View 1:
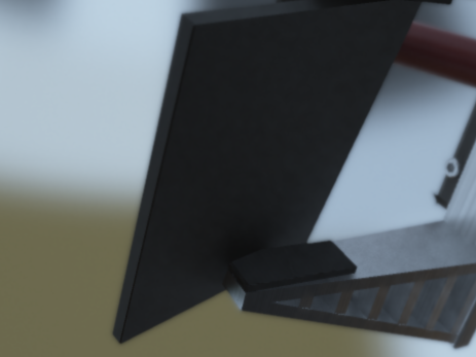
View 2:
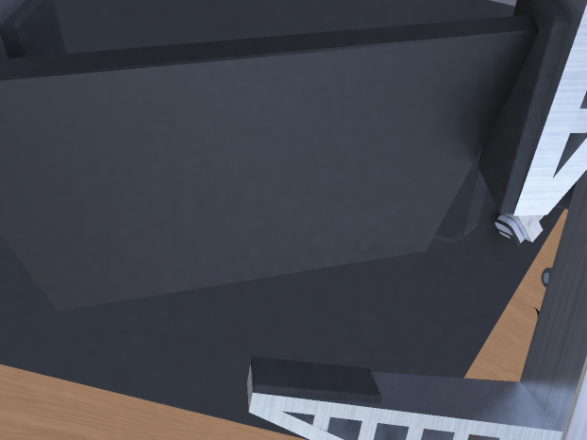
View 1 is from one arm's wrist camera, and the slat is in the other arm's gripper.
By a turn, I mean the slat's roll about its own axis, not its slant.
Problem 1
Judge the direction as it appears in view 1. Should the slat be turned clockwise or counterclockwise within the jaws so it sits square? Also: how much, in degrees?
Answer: 10 degrees counterclockwise
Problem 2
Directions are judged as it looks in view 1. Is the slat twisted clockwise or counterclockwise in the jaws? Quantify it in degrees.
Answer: 10 degrees clockwise
